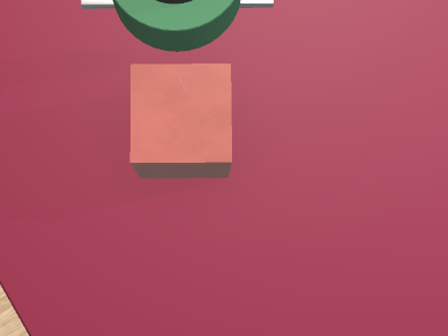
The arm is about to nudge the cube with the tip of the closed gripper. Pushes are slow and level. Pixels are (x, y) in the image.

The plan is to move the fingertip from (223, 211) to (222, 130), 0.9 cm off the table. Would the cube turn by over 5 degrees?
Yes.
